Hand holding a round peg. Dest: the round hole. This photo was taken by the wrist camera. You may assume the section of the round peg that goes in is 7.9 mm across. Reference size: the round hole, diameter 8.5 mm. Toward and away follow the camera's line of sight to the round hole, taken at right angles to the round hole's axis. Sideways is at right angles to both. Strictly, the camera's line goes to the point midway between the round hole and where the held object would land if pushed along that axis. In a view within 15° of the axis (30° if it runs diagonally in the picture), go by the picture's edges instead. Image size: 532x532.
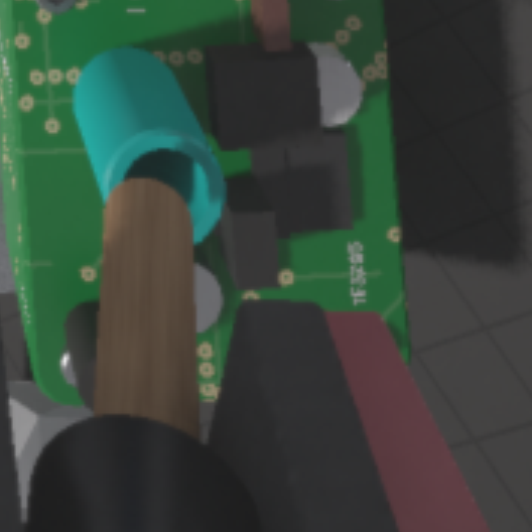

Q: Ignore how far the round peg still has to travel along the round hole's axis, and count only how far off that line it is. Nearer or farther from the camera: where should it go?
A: farther
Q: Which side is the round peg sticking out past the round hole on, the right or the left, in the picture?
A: left
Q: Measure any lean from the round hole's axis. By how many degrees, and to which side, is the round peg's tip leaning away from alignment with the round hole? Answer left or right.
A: 15 degrees, right
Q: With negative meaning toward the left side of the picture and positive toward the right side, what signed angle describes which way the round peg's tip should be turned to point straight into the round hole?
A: -15°
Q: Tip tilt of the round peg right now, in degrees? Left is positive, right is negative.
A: -15°
